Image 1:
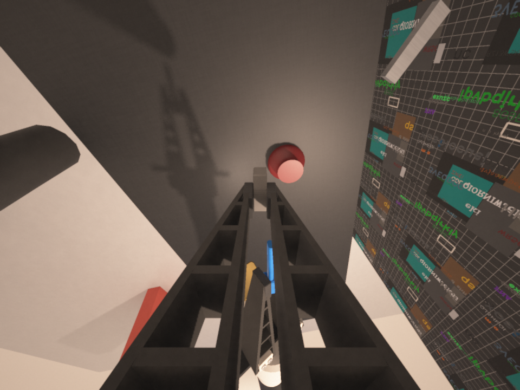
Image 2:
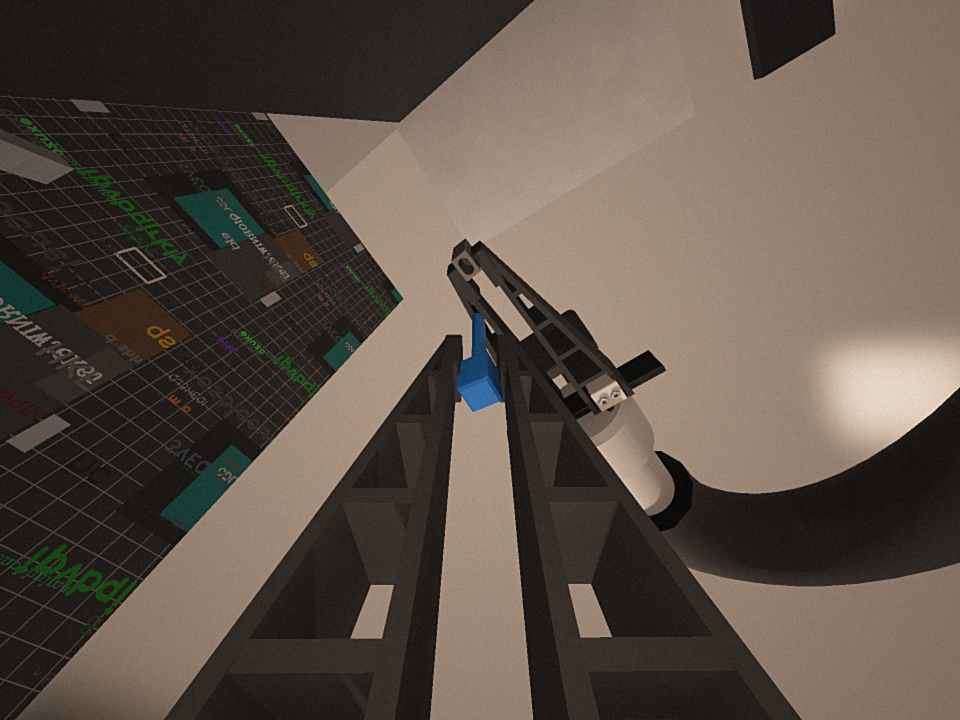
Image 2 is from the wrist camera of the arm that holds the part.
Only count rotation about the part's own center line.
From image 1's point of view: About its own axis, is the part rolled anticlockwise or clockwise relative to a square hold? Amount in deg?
Clockwise, 27°
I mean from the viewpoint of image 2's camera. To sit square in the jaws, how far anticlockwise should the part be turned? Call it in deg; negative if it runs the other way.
-27
